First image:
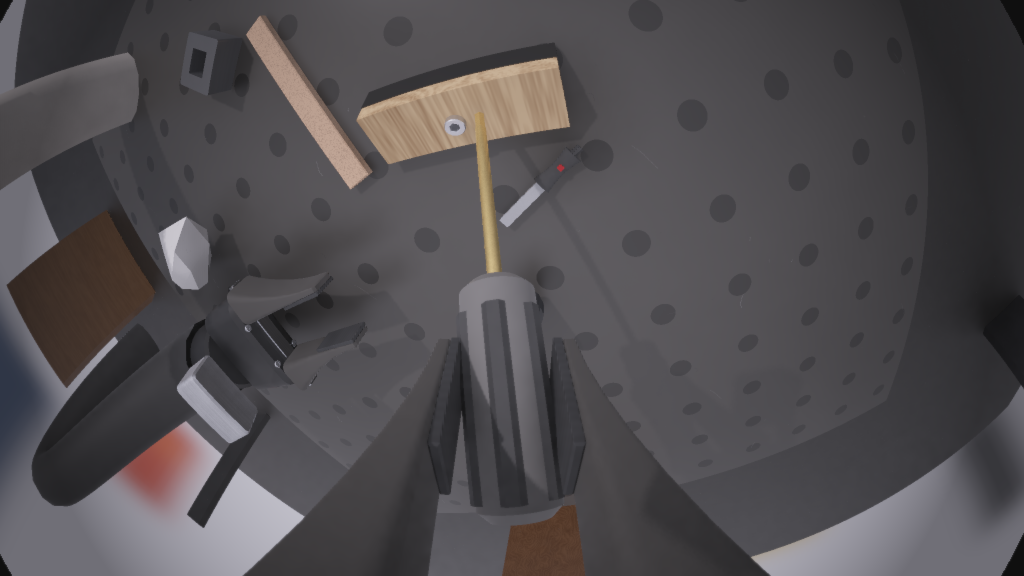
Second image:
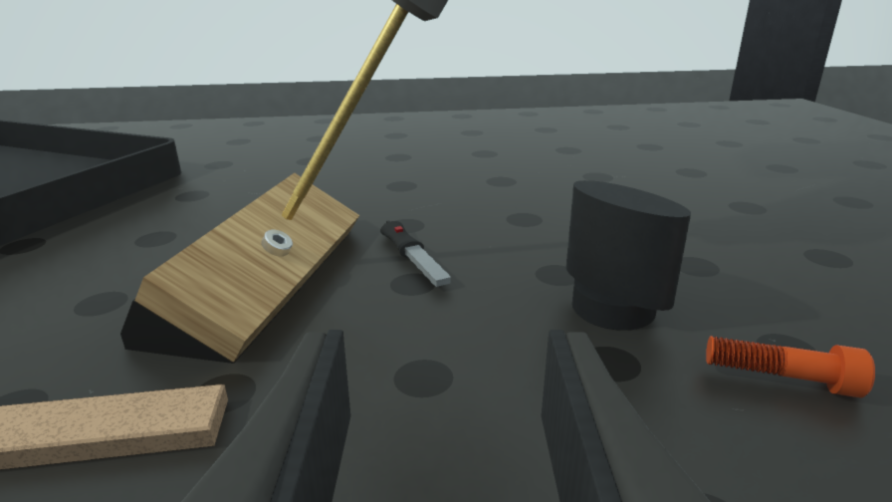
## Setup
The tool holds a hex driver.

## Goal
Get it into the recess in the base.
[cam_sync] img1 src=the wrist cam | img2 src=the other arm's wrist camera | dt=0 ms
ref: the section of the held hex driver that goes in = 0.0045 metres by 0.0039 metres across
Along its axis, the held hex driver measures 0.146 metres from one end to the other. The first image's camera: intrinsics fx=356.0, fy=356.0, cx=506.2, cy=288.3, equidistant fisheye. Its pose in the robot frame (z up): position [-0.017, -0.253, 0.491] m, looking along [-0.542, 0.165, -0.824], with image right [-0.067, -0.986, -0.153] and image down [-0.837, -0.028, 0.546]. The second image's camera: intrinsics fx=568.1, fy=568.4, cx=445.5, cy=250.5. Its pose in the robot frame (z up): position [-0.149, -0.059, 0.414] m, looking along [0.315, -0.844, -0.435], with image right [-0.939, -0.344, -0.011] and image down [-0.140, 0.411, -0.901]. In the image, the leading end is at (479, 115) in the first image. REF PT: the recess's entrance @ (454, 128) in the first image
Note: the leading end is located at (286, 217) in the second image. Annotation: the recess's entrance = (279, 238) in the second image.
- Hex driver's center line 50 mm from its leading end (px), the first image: (487, 200)
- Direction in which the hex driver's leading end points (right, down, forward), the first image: [-0.10, -0.89, 0.45]
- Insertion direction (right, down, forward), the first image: [0.02, -0.91, 0.42]
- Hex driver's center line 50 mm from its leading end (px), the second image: (353, 96)
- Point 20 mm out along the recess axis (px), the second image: (302, 193)
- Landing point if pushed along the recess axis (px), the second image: (286, 217)
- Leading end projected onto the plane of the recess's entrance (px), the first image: (479, 115)
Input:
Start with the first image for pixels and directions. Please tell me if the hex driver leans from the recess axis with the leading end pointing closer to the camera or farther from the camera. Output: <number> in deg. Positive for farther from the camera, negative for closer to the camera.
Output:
+3
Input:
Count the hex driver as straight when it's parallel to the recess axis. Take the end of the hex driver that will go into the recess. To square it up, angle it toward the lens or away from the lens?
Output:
Toward the lens
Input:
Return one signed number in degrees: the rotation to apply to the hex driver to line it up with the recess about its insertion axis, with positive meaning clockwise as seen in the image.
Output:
-15
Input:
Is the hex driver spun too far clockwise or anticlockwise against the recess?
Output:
clockwise
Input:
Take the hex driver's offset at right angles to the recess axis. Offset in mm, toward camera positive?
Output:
9.3 mm
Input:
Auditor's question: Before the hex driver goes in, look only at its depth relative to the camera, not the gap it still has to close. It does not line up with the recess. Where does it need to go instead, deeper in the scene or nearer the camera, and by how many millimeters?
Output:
Deeper in the scene, 9.3 mm
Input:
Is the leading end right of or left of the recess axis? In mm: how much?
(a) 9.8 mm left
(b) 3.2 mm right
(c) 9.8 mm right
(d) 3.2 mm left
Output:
c
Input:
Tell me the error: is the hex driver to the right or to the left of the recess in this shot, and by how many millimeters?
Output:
To the right, 9.8 millimeters
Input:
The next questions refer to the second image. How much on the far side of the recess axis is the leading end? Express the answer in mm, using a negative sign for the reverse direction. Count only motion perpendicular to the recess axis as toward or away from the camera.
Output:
+13.5
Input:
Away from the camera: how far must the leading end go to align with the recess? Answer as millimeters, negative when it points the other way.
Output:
-13.5
